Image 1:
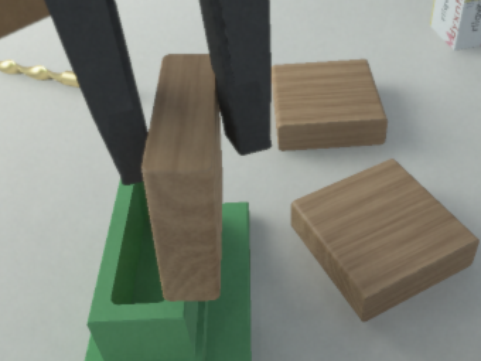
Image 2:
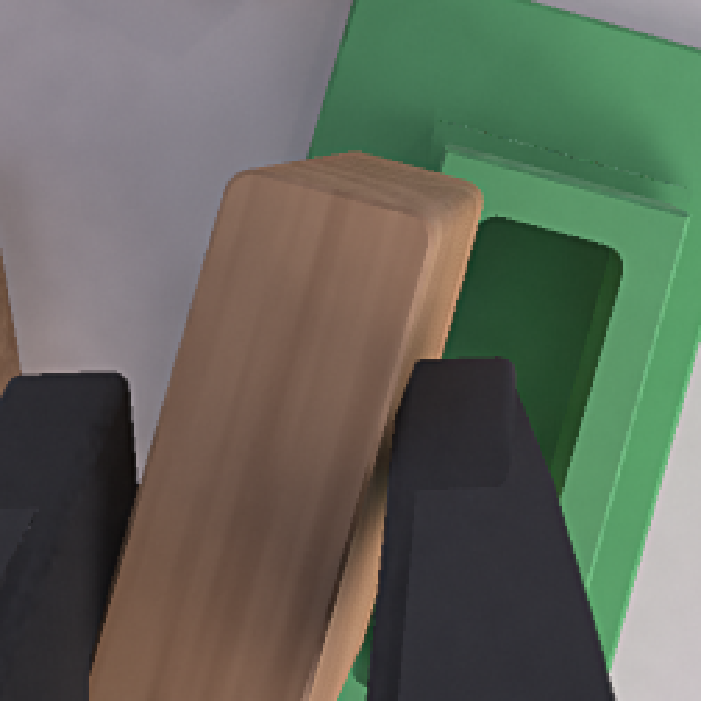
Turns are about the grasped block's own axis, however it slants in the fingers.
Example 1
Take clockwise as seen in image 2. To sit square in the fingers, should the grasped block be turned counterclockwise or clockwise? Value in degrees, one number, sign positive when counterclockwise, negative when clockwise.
16.1
